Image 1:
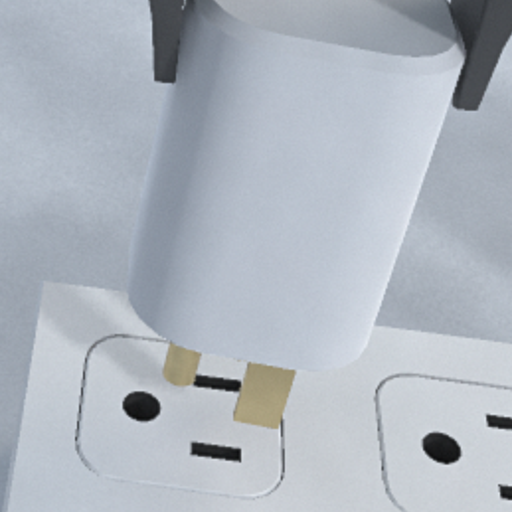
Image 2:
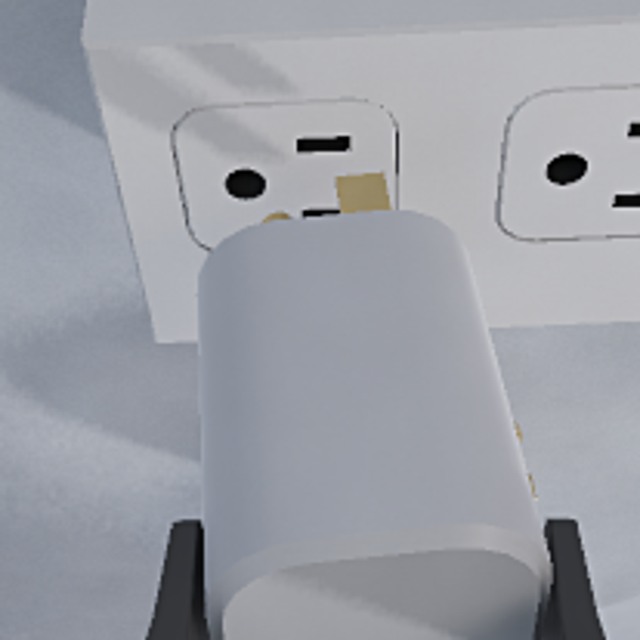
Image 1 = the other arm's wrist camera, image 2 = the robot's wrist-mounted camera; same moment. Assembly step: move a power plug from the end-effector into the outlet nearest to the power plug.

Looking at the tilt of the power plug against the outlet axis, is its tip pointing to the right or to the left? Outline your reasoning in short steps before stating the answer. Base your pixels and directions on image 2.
Tip at (322, 220)
50 mm back along its center line: (365, 517)
If it were straight, that would be at (334, 547)
The difference has a component of 30.3 px to the right
At about 9.43 px/mm, that's 30.3 / 9.43 = 3.2 mm
Its tail end leans asin(3.2 / 50) = 4° that way, so its tip points to the left
Answer: left
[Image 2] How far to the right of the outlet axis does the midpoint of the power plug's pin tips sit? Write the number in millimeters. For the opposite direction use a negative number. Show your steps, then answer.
Tip at (322, 220), outlet at (288, 182)
Gap along the axis ≈ 7.2 mm
Pushed straight in, it lands at (321, 183)
Its miss has a component of 32.5 px to the right
Scale that way ≈ 7.33 px/mm
Offset = 32.5 / 7.33 = 4.4 mm
Answer: 4.4
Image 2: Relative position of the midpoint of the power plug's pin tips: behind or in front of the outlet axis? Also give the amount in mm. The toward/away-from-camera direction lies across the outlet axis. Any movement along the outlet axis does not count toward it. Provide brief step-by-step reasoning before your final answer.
Image 2: tip at (322, 220), outlet at (288, 182)
Image 1: tip at (218, 384), outlet at (181, 411)
Let g be the gap along the axis, d the offset away from image 2's camera, and s the offset to the right in image 2
s ≈ 4.4 mm
In image 2 it looks 4.9 mm out along the axis: 0.67 g + 0.74 d - 0.01 s = 4.9
In image 1 it looks 4.8 mm out along the axis: 0.66 g - 0.75 d + 0.06 s = 4.8
Solving: g = 7.1 mm, d = 0.2 mm
Answer: 0.2 mm behind
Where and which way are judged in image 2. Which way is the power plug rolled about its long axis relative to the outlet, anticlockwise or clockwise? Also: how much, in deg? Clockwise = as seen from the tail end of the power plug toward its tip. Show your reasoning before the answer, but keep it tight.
Across its tip, its midline runs from (261, 225) to (383, 214)
Matched to the outlet, that would run from (261, 225) to (383, 214)
So it's rolled about 0°
Answer: 0°
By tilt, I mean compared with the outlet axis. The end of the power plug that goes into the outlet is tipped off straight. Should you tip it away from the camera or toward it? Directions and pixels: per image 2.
toward
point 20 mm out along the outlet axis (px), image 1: (199, 315)
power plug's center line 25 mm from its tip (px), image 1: (257, 247)
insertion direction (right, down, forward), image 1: [-0.07, 0.82, 0.56]
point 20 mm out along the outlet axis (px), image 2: (289, 291)
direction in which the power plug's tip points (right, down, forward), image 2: [-0.10, -0.73, 0.67]
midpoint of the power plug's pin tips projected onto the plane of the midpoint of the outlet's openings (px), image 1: (211, 417)
